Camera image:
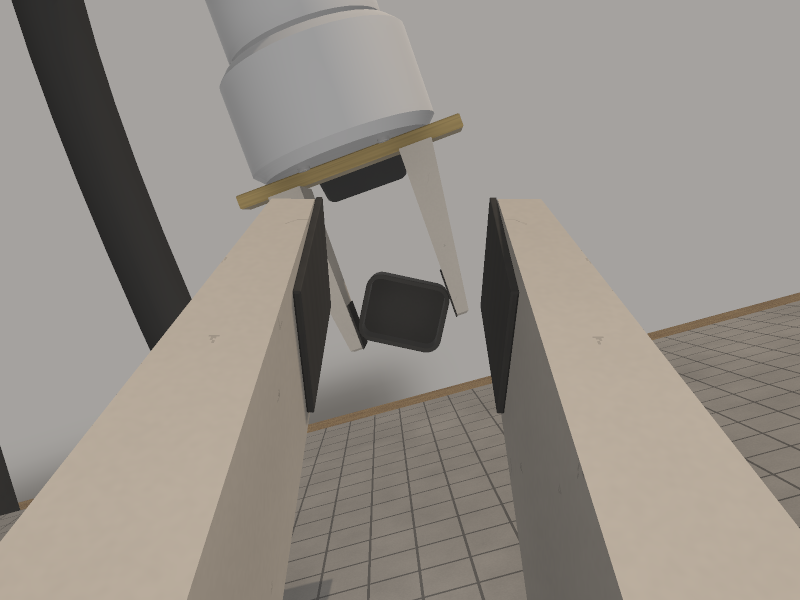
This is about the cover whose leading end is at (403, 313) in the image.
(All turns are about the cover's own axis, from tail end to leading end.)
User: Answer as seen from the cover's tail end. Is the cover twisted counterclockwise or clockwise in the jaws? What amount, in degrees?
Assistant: Counterclockwise, 31.8°
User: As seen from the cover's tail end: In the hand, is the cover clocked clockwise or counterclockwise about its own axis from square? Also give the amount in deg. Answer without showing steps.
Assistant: Counterclockwise, 31.8°
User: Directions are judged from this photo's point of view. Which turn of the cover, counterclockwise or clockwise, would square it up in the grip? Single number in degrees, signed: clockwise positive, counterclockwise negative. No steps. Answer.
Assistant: -31.8
